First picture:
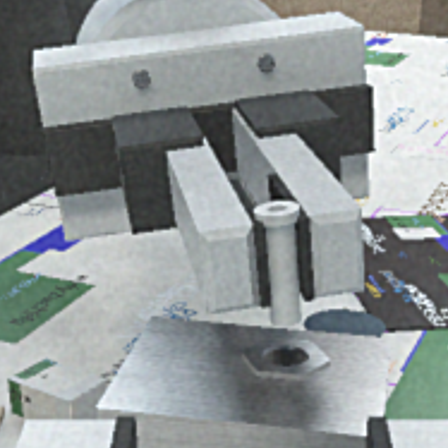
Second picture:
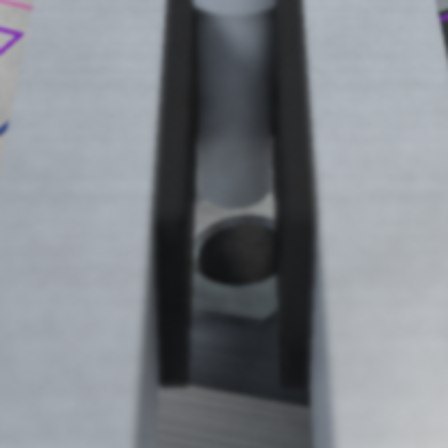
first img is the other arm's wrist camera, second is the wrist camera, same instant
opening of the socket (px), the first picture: (285, 355)
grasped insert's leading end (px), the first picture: (285, 320)
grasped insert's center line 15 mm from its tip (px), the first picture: (280, 249)
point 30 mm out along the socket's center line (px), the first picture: (292, 213)
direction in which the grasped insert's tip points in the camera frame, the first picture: [0.09, 0.85, 0.52]
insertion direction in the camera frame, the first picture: [-0.03, 0.85, 0.53]
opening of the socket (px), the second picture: (242, 249)
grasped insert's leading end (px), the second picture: (234, 185)
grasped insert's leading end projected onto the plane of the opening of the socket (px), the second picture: (244, 250)
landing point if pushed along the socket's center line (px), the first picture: (284, 355)
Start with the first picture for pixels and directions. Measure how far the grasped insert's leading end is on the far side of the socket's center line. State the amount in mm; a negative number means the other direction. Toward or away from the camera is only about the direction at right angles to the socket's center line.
0.1
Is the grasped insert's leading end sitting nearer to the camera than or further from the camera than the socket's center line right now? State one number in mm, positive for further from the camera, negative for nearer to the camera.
0.1
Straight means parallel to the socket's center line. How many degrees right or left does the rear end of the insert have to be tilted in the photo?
7° right.
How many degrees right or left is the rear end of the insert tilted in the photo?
7° left.
